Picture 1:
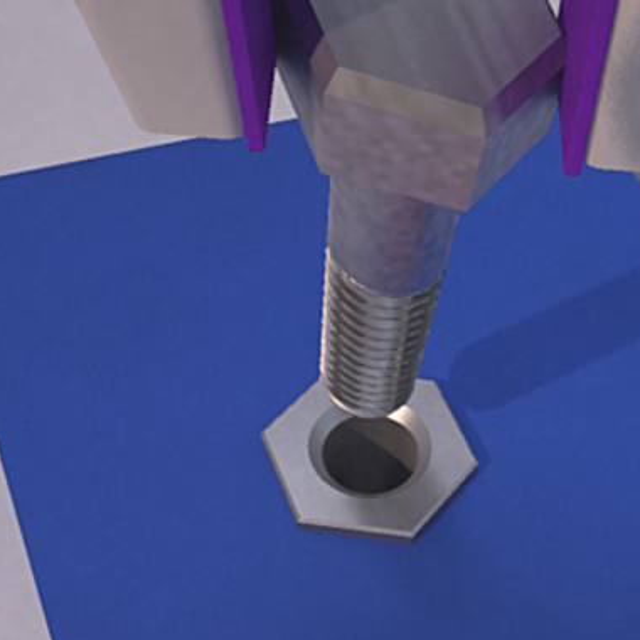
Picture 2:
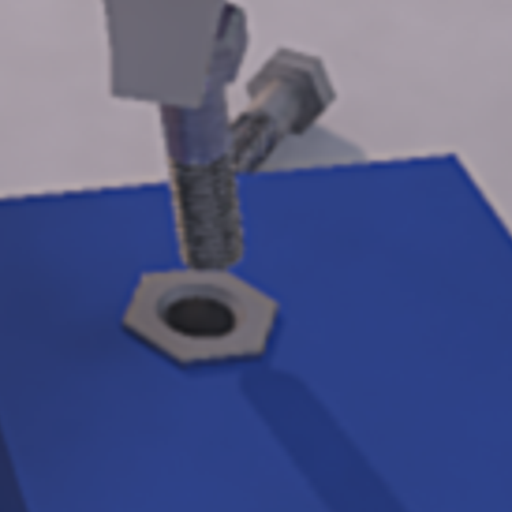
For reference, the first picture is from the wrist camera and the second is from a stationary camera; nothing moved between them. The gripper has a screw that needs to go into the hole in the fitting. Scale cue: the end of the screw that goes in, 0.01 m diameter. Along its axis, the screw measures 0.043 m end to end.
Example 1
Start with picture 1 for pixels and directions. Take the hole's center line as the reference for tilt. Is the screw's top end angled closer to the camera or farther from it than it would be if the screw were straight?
It's angled closer to the camera.

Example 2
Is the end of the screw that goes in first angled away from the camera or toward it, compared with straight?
away

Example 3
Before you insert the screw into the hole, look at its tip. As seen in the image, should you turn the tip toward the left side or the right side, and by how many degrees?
The right side, 6.0 degrees

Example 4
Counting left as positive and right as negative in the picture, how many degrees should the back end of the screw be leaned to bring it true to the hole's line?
6.0°

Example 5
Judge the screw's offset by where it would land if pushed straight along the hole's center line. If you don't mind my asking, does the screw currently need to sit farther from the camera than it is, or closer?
closer

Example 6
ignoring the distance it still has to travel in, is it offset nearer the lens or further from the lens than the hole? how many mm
further from the lens, 0.8 mm
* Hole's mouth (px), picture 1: [370, 445]
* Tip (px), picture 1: [367, 377]
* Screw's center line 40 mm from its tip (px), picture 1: [420, 44]
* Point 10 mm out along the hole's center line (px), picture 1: [367, 390]
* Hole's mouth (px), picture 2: [201, 310]
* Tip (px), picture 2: [212, 253]
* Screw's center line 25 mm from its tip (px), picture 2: [195, 123]
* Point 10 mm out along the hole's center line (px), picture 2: [206, 258]
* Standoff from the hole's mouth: 11.1 mm
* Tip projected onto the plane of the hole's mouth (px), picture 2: [206, 311]
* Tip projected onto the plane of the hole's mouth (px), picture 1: [370, 440]

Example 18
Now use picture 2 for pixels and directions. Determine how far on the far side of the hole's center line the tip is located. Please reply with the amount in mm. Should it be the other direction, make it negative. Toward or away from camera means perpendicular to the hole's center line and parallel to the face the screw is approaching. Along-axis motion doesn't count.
-0.1
